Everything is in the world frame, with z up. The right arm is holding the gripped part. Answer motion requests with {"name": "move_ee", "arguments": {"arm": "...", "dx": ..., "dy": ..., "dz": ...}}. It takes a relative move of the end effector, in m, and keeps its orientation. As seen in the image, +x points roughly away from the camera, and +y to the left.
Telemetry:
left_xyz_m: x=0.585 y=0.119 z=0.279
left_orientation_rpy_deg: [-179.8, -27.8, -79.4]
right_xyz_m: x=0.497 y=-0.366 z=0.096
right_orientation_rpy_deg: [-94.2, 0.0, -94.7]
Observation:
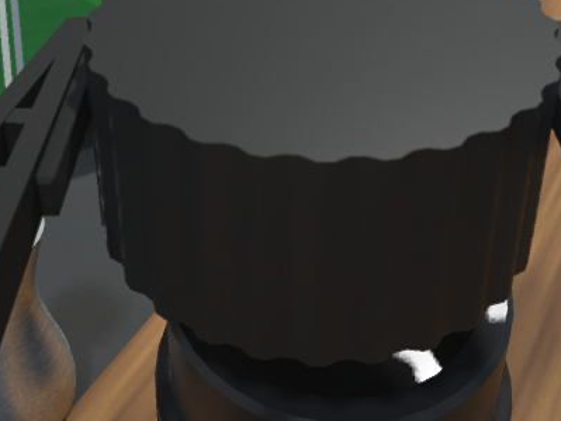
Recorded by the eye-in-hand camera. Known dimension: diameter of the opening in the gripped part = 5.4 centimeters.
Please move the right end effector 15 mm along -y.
{"name": "move_ee", "arguments": {"arm": "right", "dx": 0.000, "dy": -0.015, "dz": 0.000}}
